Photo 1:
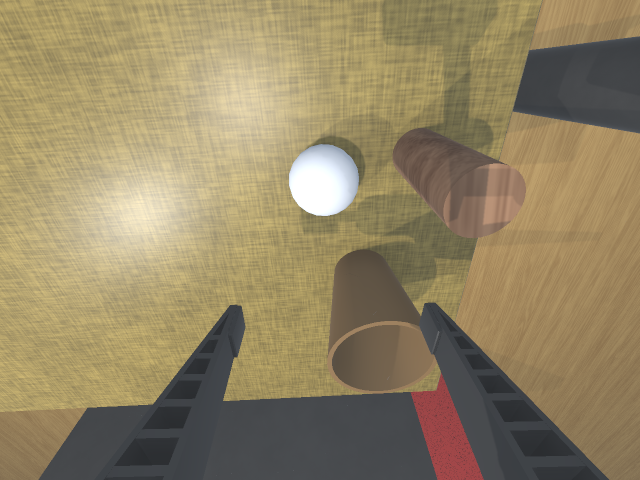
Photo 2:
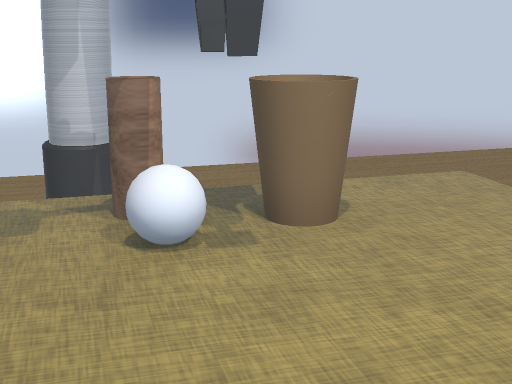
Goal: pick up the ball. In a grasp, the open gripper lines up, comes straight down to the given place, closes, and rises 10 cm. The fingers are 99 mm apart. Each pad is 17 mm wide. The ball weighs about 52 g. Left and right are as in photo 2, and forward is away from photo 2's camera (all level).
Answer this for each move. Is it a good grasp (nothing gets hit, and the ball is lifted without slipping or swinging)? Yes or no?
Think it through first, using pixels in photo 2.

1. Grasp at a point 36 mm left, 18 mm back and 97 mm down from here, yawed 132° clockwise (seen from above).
Open fingertips: [116, 191] and [235, 209]
Their height above the table: 32 mm
Way in: clear.
The fingers overlap it by 23 mm from their tips.
Width at the pads: 53 mm
Once gripped, the pads press on it about 10° from head-on.
Weight: about 52 g
Center of mass: [166, 204], 2 mm horizontally from the middle of where it's gripped
The pads can hold that.
Answer: Yes
